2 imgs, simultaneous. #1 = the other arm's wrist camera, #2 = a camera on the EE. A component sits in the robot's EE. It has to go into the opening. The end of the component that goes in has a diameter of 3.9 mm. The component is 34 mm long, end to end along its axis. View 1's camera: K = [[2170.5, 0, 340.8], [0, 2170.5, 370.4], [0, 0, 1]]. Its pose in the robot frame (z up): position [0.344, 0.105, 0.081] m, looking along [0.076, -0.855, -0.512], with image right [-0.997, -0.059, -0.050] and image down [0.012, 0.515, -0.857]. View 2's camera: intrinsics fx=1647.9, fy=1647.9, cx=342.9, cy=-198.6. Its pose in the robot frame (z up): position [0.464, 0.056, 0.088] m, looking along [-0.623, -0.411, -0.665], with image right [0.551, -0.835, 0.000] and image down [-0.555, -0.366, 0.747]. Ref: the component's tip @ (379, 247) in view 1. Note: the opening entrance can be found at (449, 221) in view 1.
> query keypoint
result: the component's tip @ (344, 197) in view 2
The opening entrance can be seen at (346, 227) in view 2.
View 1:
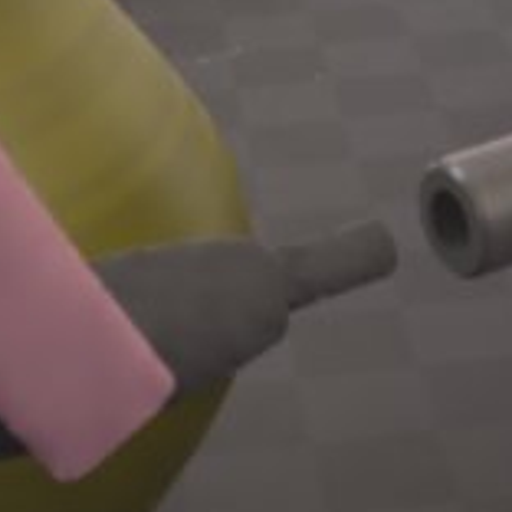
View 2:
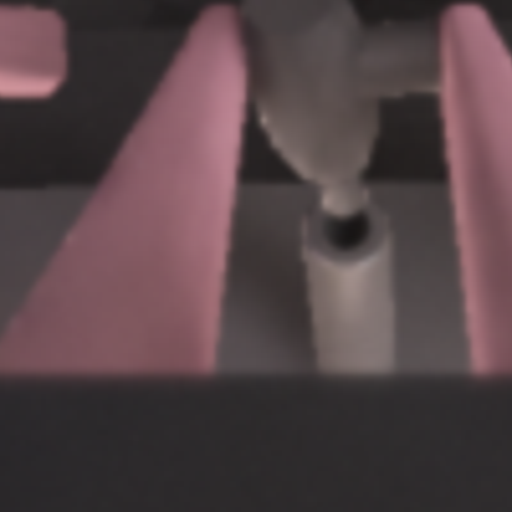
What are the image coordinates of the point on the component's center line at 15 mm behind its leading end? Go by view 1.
(183, 316)
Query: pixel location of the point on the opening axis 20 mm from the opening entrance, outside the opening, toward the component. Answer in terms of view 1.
(180, 313)
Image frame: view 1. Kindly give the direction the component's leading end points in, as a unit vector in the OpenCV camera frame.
[0.80, -0.31, 0.52]
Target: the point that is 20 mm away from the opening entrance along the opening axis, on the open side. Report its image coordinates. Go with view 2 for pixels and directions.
(337, 113)
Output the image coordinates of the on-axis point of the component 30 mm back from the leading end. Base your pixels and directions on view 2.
(296, 21)
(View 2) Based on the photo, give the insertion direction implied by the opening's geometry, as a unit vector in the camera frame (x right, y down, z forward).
[0.04, 0.66, 0.75]
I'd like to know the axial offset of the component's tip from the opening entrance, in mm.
5 mm
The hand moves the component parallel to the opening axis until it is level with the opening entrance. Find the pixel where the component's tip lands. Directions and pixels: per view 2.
(346, 226)
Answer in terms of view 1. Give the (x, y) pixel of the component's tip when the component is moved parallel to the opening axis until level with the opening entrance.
(449, 223)
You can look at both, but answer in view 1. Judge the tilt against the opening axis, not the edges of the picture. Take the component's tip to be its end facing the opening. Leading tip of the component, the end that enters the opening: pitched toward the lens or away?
Away
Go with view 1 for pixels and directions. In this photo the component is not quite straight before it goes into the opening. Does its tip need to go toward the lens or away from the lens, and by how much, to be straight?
Toward the lens, 5°
